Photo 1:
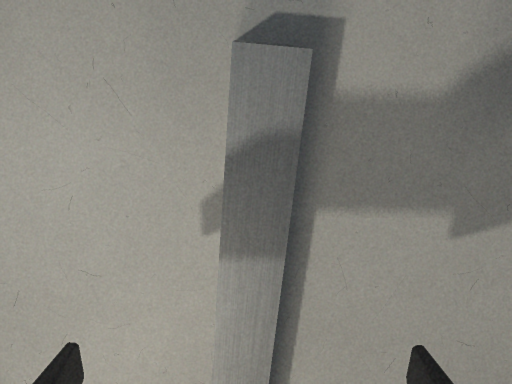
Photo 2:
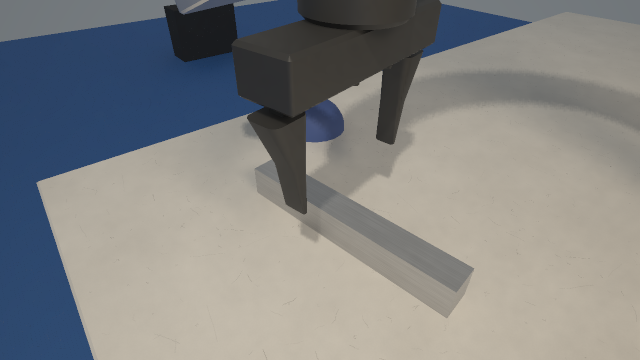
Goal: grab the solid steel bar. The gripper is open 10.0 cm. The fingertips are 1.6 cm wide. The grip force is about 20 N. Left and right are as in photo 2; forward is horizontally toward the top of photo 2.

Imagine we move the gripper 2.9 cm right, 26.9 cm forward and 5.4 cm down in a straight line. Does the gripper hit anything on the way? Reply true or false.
true
